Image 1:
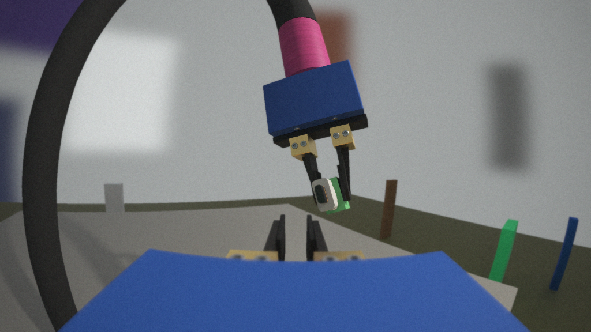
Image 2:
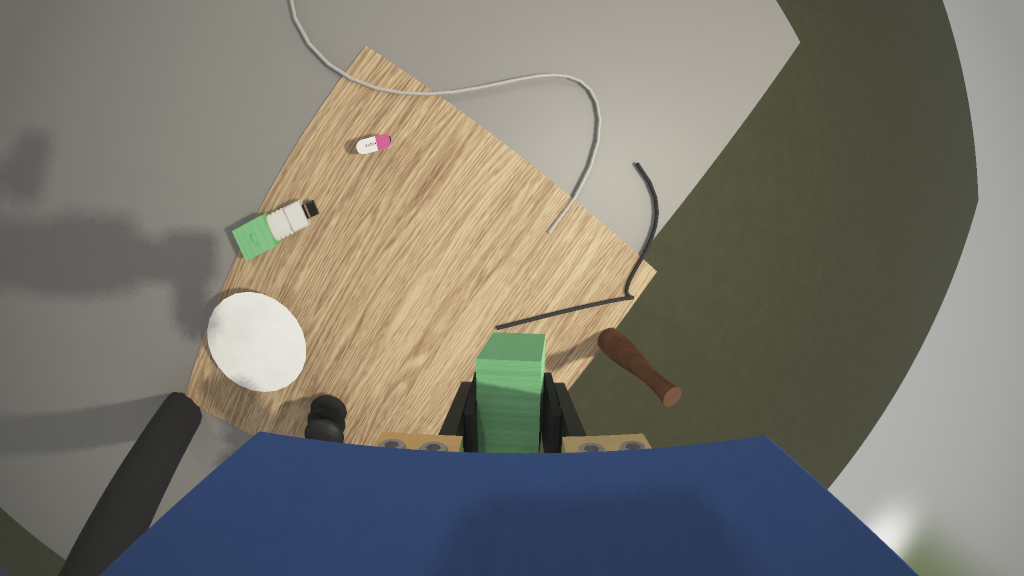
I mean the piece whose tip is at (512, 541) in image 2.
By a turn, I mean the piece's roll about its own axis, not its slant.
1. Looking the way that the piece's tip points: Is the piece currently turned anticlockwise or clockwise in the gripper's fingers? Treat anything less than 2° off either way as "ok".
clockwise
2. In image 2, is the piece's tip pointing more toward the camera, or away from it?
away
